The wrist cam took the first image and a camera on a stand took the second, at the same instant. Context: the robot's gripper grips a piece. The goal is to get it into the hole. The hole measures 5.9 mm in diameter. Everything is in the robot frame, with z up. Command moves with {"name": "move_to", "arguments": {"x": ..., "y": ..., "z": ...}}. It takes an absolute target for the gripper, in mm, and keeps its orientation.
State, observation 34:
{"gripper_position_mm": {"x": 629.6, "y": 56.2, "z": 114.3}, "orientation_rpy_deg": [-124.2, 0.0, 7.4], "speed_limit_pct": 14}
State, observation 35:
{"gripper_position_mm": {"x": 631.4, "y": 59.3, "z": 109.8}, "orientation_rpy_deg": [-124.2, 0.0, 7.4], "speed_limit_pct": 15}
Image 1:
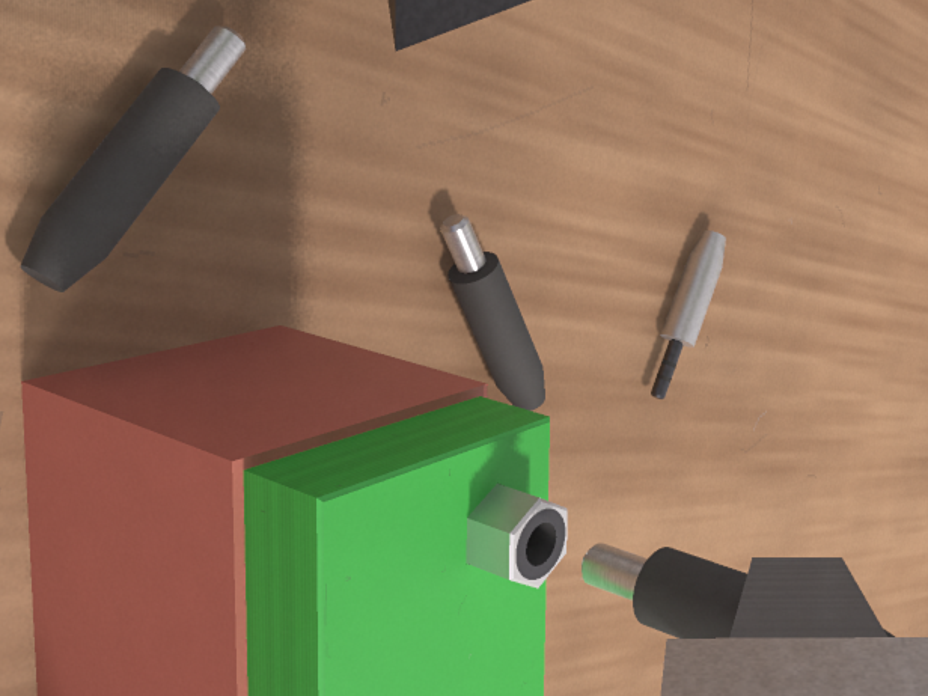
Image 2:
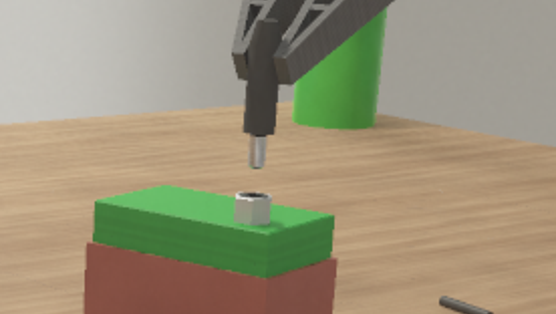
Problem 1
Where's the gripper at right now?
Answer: {"x": 631.4, "y": 59.3, "z": 109.8}

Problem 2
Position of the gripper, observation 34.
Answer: {"x": 629.6, "y": 56.2, "z": 114.3}

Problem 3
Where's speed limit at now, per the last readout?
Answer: 15%
